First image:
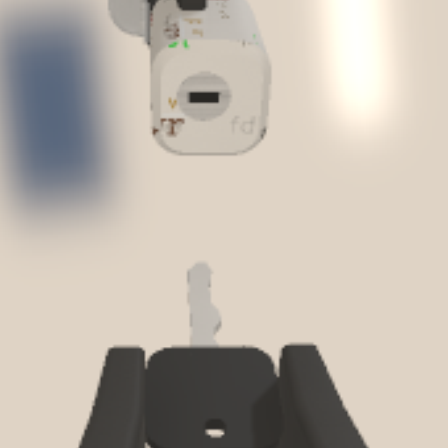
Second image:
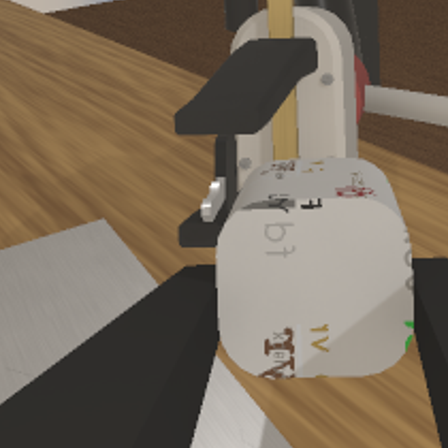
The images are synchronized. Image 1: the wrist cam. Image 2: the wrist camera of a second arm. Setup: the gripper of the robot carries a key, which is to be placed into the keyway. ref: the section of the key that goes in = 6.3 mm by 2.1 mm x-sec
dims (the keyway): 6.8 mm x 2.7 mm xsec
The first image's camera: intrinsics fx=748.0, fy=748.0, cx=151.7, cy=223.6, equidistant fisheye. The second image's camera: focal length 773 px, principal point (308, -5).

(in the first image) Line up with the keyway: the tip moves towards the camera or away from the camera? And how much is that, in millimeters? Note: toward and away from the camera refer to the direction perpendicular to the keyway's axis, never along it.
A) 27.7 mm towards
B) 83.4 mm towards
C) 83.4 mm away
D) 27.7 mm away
A
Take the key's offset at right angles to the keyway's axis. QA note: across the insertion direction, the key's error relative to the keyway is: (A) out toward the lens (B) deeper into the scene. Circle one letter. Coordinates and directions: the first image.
B
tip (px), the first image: (201, 265)
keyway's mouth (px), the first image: (204, 96)
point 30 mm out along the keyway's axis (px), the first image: (214, 170)
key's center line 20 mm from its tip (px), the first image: (206, 330)
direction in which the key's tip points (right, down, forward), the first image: [-0.01, -0.61, 0.79]
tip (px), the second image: (205, 211)
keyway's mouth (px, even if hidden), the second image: (327, 233)
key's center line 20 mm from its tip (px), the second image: (217, 191)
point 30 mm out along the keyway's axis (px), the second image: (327, 197)
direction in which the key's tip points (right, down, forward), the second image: [-0.02, -0.02, -1.00]
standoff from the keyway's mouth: 24.8 mm
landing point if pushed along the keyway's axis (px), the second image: (186, 243)
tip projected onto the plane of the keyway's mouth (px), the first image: (195, 199)
